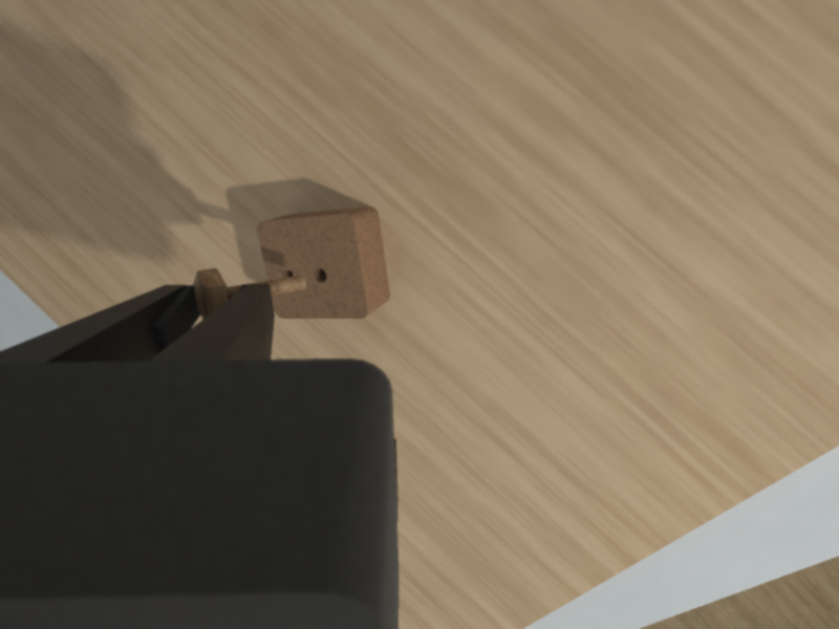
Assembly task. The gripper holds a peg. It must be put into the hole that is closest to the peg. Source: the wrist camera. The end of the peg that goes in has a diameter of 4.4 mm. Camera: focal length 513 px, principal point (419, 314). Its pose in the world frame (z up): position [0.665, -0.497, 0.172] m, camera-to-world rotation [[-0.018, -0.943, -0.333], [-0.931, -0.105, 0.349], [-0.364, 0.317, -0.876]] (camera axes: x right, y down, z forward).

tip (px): (303, 282)
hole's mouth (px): (320, 275)
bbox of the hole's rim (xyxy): [313, 268, 326, 282]
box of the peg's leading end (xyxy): [300, 275, 306, 289]
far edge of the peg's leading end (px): (301, 284)
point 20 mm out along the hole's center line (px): (283, 292)
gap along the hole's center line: 8 mm
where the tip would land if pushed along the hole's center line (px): (318, 275)
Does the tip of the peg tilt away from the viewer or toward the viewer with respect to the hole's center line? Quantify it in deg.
30° toward
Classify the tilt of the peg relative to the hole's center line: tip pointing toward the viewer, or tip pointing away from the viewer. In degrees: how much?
30° toward
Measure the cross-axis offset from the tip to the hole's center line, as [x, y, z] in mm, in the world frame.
[0.0, -0.8, 0.0]
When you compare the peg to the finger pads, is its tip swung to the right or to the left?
right
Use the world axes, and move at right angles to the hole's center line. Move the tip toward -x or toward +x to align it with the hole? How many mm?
0 mm
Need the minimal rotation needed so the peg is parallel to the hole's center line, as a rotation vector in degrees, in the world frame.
[33, -1, 0]
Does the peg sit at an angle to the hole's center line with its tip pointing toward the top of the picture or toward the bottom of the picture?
down
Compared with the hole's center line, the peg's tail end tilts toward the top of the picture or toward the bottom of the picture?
up
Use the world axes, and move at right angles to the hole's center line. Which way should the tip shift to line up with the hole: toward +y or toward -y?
-y
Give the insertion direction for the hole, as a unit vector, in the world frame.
[0.00, 0.00, -1.00]
